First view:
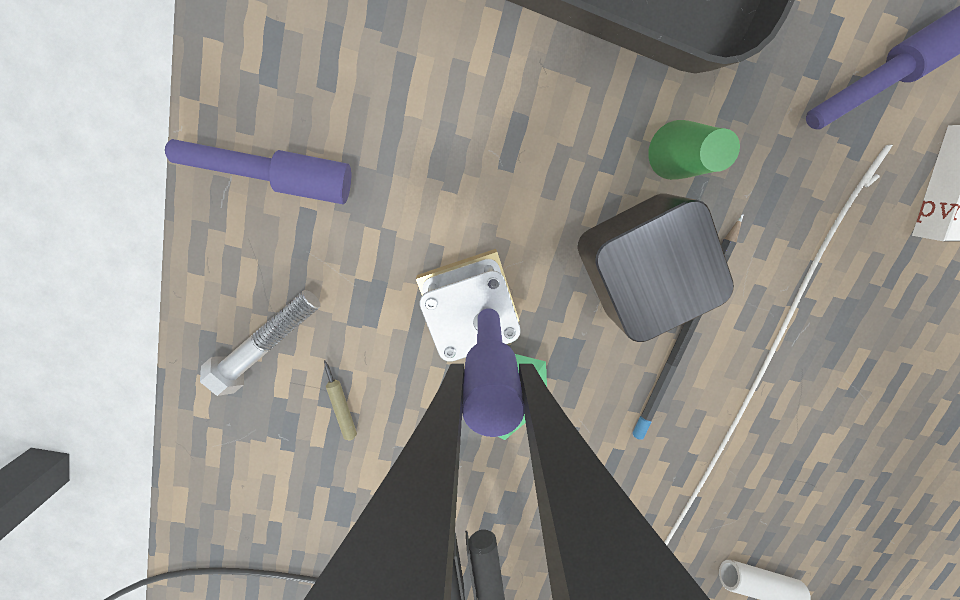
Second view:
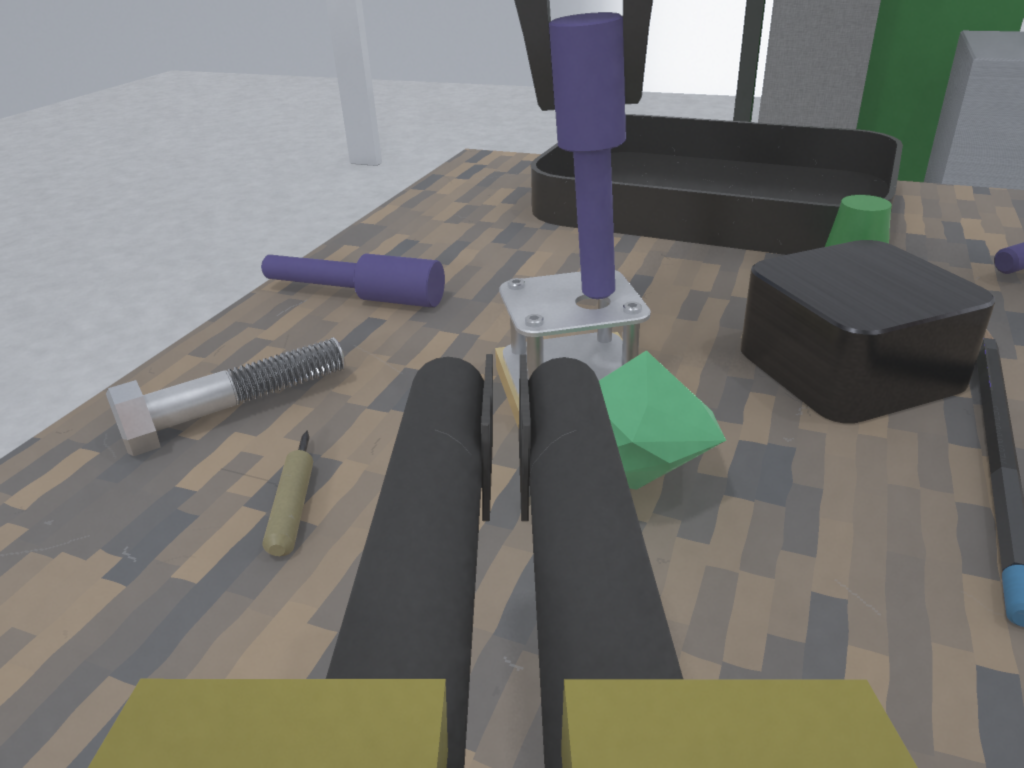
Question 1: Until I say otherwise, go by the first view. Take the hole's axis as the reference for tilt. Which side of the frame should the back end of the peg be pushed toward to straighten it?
Right

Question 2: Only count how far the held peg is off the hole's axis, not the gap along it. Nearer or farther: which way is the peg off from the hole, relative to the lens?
Nearer

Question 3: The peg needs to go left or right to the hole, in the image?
Left
